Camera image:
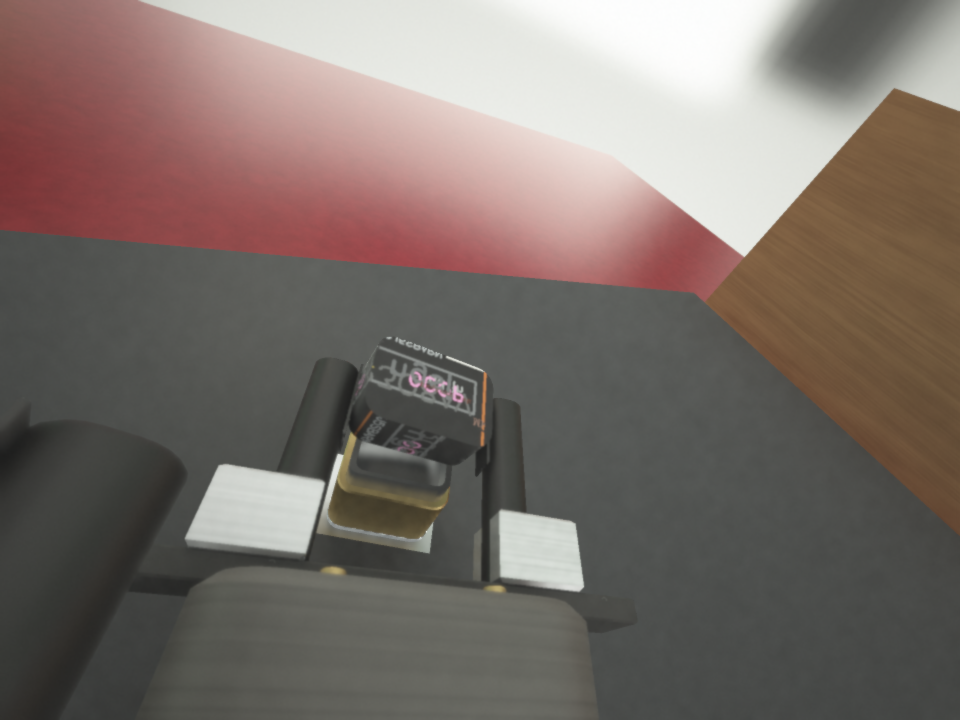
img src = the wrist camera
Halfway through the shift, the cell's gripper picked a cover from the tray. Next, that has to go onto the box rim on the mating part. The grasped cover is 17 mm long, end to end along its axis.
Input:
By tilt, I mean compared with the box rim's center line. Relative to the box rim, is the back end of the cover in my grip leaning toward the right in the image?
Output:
Yes
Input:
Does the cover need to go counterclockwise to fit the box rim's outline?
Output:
No
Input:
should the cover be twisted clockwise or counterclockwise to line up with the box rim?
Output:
clockwise
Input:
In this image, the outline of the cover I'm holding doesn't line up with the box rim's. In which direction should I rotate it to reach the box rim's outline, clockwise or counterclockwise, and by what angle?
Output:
Clockwise, 3°.
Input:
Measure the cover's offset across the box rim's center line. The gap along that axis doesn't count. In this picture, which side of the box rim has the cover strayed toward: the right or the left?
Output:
It has strayed toward the left.
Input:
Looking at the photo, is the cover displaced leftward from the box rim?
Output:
Yes
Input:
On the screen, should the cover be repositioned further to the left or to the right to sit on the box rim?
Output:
It should be repositioned further to the right.
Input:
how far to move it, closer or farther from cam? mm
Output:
closer, 4.3 mm
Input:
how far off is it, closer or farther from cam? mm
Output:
farther, 4.3 mm
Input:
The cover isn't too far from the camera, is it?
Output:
Yes, it is.
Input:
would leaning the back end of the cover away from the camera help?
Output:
yes
